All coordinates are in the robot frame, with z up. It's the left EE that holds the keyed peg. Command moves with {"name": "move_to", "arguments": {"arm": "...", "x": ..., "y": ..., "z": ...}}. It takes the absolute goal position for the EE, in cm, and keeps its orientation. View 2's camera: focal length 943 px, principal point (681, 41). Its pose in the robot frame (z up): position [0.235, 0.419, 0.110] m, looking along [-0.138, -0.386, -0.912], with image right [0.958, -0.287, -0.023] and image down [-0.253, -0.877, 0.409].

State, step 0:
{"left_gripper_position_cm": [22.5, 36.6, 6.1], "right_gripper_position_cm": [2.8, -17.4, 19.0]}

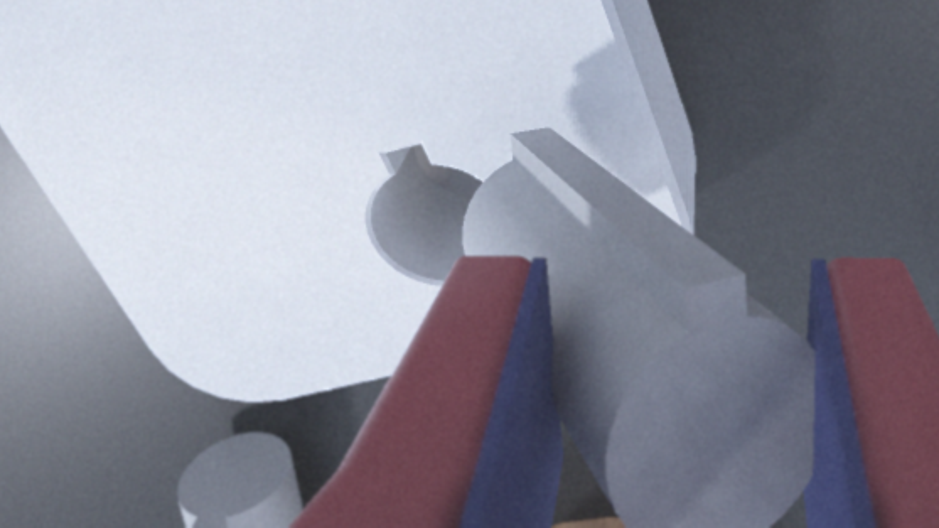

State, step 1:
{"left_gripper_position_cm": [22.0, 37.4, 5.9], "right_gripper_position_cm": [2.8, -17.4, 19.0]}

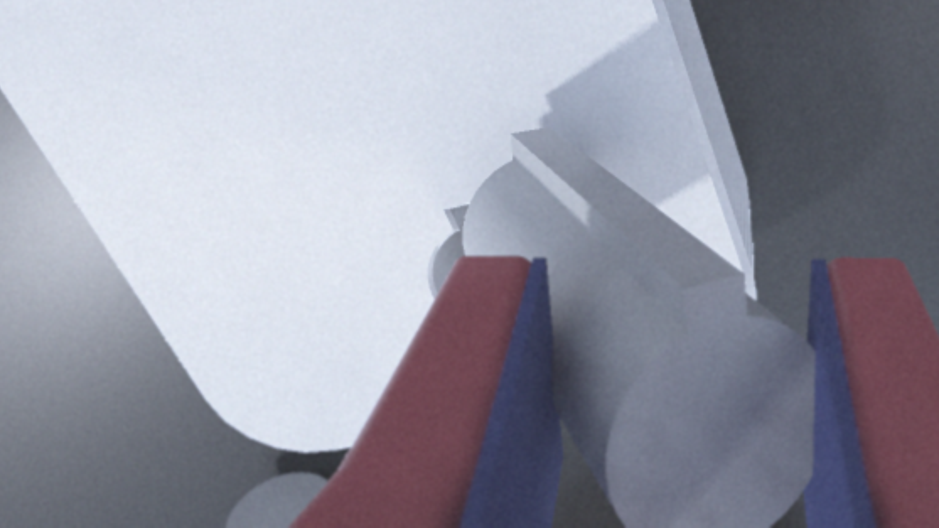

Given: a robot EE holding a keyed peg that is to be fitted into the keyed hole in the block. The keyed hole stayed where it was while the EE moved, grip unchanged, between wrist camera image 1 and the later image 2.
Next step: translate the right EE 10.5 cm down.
{"name": "move_to", "arguments": {"arm": "right", "x": 2.8, "y": -17.4, "z": 8.5}}
